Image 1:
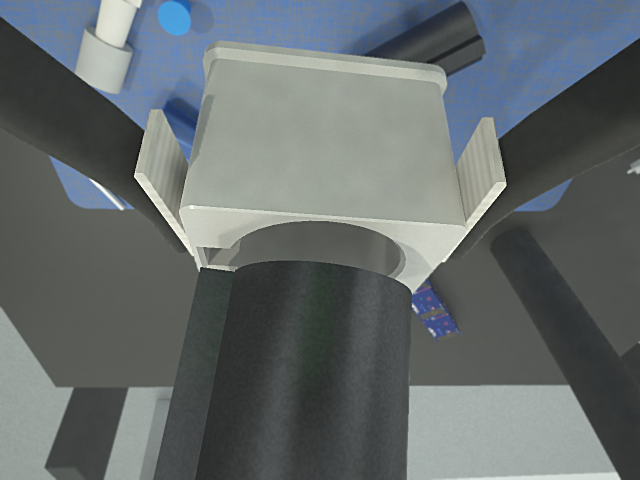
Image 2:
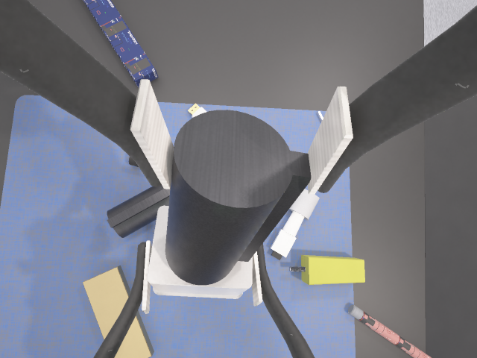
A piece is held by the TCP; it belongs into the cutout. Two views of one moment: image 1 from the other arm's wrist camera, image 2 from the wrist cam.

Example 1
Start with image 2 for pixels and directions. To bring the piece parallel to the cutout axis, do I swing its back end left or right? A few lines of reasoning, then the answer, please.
Leading end at (202, 248)
50 mm back along its center line: (219, 199)
If it were straight, that would be at (207, 216)
The difference has a component of 11.6 px right
At about 2.73 px/mm, that's 11.6 / 2.73 = 4.2 mm
Its back end leans asin(4.2 / 50) = 5° that way, so its leading end points left
Answer: Left

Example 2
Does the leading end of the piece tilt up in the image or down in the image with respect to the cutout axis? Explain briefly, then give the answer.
Leading end at (202, 248)
50 mm back along its center line: (219, 199)
If it were straight, that would be at (207, 216)
The difference has a component of 17.5 px up in the image
At about 2.57 px/mm, that's 17.5 / 2.57 = 6.8 mm
Its back end leans asin(6.8 / 50) = 8° that way, so its leading end points down in the image
Answer: Down

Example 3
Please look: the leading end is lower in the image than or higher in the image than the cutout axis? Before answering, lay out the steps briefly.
Leading end at (202, 248), cutout at (203, 245)
Gap along the axis ≈ 6.7 mm
Pushed straight in, it lands at (201, 251)
Its miss has a component of 6.0 px down in the image
Scale that way ≈ 1.89 px/mm
Offset = 6.0 / 1.89 = 3.2 mm
Answer: Lower

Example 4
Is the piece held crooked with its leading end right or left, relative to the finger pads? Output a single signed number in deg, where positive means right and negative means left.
-12

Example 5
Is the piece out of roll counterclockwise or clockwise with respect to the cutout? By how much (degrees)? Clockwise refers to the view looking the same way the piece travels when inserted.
0 degrees
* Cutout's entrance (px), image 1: (316, 266)
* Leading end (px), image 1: (321, 289)
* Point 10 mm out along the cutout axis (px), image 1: (315, 309)
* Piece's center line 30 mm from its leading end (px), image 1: (303, 450)
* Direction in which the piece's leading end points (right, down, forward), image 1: [0.11, -0.93, 0.35]
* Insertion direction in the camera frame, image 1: [0.01, -0.88, 0.47]
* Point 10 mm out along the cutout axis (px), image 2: (204, 240)
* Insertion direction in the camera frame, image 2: [-0.14, 0.43, 0.89]
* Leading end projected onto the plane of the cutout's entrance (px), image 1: (321, 260)
